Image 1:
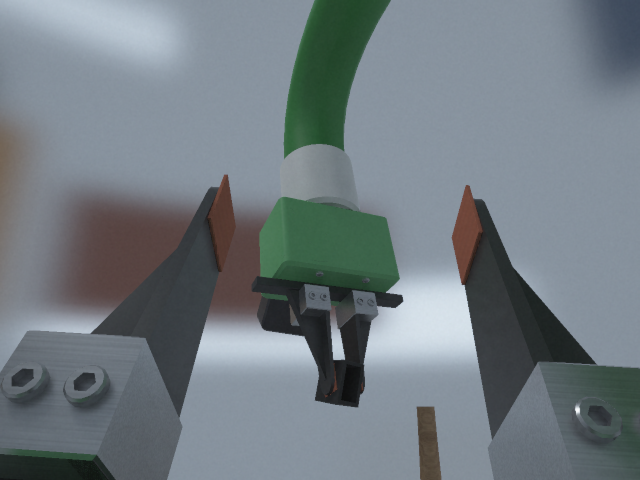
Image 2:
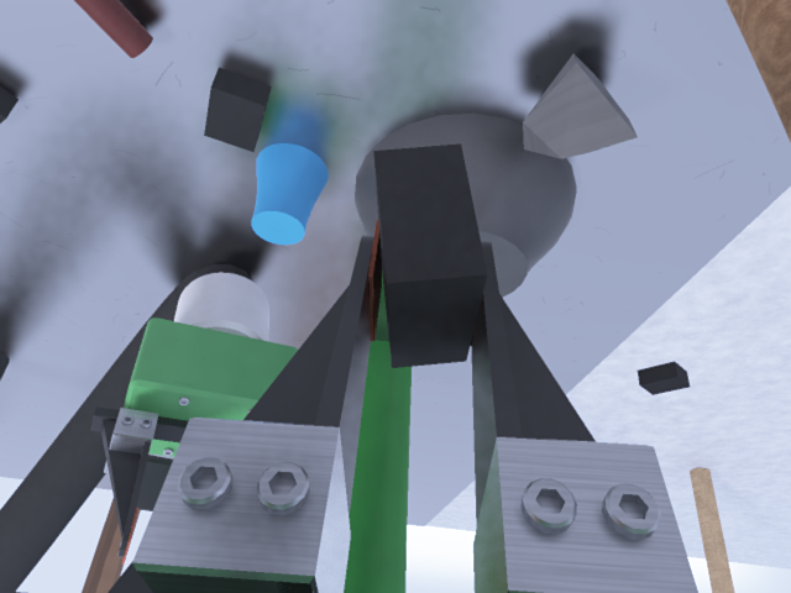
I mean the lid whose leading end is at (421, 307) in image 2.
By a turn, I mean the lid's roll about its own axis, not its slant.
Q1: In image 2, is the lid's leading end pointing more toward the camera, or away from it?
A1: Away

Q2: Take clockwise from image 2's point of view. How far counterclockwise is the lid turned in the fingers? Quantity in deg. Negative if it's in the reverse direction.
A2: 9

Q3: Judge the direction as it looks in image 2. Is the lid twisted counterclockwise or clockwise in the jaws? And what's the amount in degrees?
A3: Counterclockwise, 9 deg

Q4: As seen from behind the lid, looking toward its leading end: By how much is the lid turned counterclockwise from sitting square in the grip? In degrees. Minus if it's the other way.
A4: 9
